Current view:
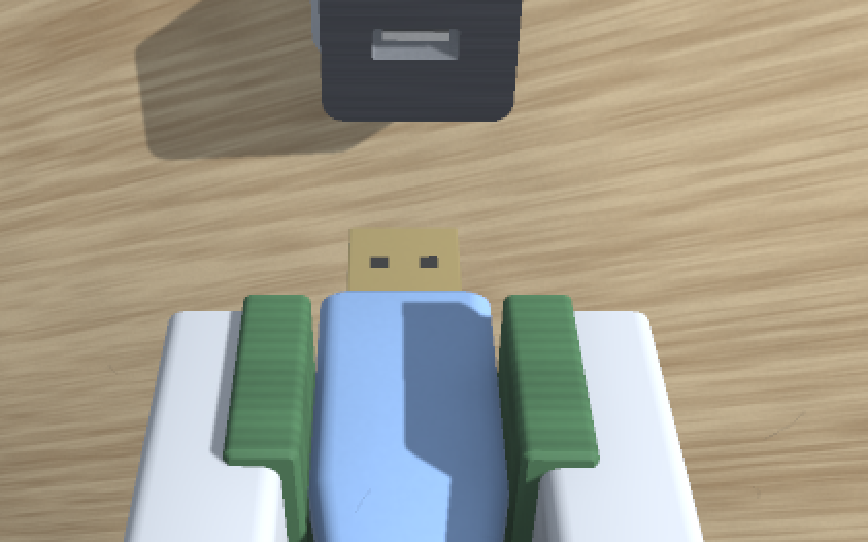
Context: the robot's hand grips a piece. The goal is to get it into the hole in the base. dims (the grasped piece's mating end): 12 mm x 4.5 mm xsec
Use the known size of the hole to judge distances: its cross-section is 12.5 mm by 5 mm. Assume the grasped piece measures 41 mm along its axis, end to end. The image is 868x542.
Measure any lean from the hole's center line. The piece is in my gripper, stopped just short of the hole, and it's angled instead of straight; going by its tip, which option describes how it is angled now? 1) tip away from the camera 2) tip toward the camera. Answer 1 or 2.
2

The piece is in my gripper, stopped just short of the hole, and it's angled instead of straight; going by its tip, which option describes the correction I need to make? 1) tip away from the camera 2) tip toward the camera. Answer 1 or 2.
1

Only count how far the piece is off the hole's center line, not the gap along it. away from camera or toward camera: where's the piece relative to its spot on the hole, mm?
away from camera, 1.0 mm

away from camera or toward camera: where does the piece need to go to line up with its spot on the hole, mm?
toward camera, 1.0 mm

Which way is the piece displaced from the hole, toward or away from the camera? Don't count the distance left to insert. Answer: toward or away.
away

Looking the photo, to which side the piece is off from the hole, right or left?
Left
